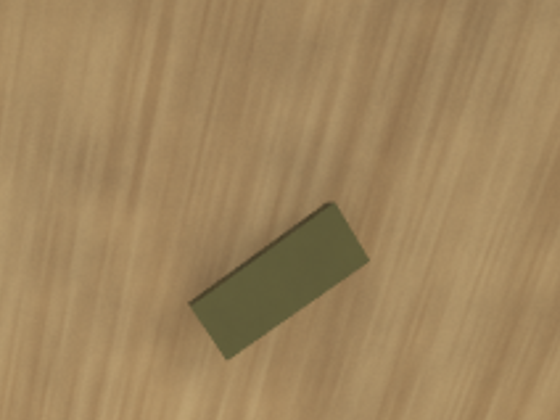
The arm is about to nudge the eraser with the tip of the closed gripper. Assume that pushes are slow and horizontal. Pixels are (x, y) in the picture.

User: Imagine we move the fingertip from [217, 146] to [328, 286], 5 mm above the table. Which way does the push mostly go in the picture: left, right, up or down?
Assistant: down

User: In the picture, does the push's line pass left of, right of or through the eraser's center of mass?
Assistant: Right of it

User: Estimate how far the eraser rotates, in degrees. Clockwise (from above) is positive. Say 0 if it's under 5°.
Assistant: 51
